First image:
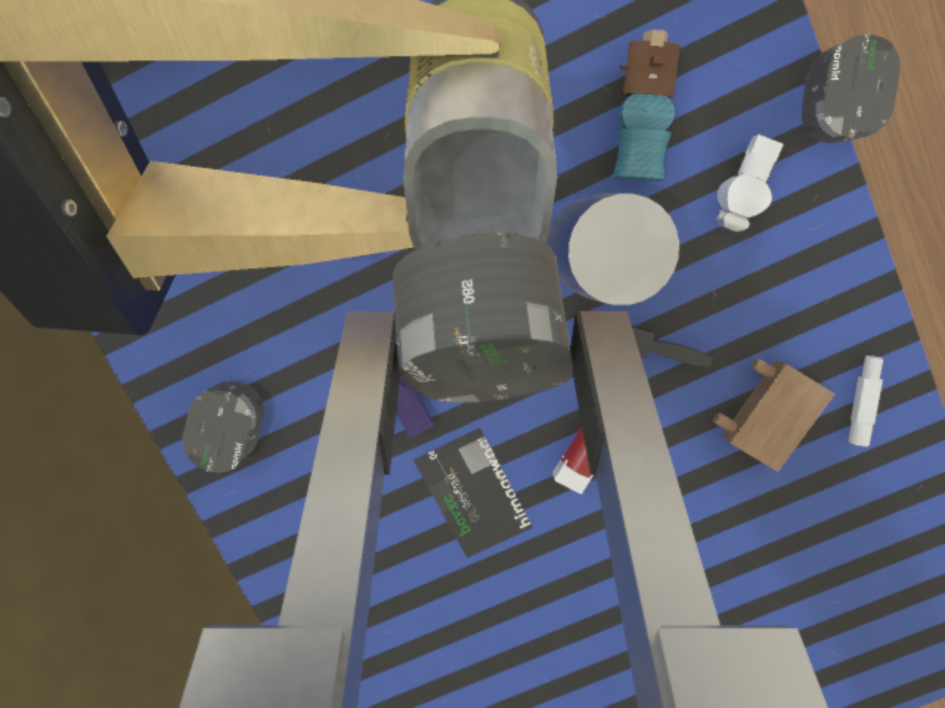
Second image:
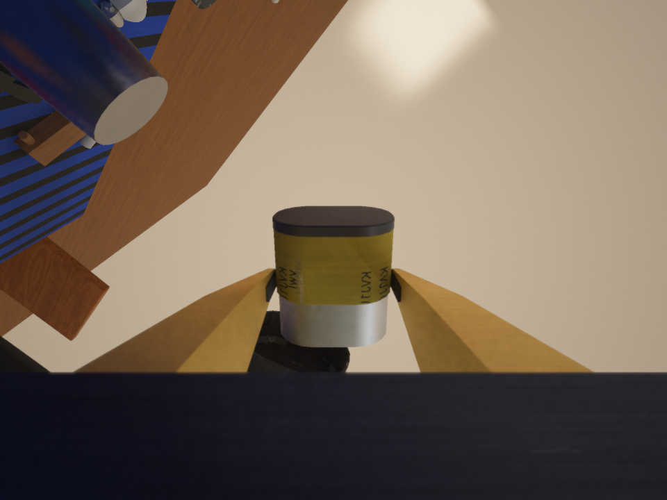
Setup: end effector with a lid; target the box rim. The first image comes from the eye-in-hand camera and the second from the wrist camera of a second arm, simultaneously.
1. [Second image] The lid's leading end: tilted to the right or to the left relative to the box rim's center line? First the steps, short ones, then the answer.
Leading end at (297, 341)
20 mm back along its center line: (288, 369)
If it were straight, that would be at (298, 373)
The difference has a component of 10.6 px to the left
At about 1.84 px/mm, that's 10.6 / 1.84 = 5.8 mm
Its rear end leans asin(5.8 / 20) = 17° that way, so its leading end points to the right
Final answer: right
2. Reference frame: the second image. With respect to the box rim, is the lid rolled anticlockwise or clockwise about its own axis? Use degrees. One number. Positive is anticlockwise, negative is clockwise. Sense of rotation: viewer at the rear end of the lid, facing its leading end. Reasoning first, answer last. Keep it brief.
Across its leading end, its midline runs from (246, 321) to (349, 363)
Matched to the box rim, that would run from (242, 328) to (350, 355)
So it's rolled about 12° anticlockwise
Final answer: 12
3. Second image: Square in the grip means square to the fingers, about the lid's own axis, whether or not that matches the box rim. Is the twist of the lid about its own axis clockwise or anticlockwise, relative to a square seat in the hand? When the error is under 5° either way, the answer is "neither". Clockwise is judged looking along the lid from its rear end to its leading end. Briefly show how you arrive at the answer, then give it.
Across its leading end, its midline runs from (246, 321) to (349, 363)
Square in the fingers, that would run from (243, 327) to (350, 355)
So it's rolled about 11° anticlockwise
Final answer: anticlockwise
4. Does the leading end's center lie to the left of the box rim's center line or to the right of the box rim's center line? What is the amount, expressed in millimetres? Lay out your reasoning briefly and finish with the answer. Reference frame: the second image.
Leading end at (297, 341), box rim at (333, 325)
Gap along the axis ≈ 10.1 mm
Pushed straight on, it lands at (296, 325)
Its miss has a component of 36.7 px to the left
Scale that way ≈ 1.94 px/mm
Offset = 36.7 / 1.94 = 18.9 mm
Final answer: left, 18.9 mm
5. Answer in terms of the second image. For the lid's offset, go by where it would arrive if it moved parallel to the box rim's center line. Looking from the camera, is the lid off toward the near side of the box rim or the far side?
Far side
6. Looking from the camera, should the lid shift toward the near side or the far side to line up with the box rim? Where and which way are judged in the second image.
Near side
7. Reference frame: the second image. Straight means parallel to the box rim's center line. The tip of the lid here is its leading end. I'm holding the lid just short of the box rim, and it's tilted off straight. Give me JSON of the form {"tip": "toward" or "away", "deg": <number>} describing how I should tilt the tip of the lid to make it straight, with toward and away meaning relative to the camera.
{"tip": "away", "deg": 7}
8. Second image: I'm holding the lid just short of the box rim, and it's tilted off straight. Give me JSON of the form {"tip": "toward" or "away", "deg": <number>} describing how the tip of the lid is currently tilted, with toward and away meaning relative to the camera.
{"tip": "toward", "deg": 7}
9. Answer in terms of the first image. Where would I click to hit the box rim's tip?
(479, 206)
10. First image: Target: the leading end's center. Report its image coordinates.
(480, 283)
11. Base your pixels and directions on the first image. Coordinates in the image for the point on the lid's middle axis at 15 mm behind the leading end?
(486, 334)
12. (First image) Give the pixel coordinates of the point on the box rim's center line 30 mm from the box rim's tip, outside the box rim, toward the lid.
(481, 294)
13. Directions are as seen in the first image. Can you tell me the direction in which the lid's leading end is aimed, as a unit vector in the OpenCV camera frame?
[-0.09, -0.95, 0.31]
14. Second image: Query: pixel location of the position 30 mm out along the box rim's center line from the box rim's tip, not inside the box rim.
(333, 374)
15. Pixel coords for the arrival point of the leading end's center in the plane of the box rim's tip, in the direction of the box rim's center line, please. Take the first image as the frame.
(480, 257)
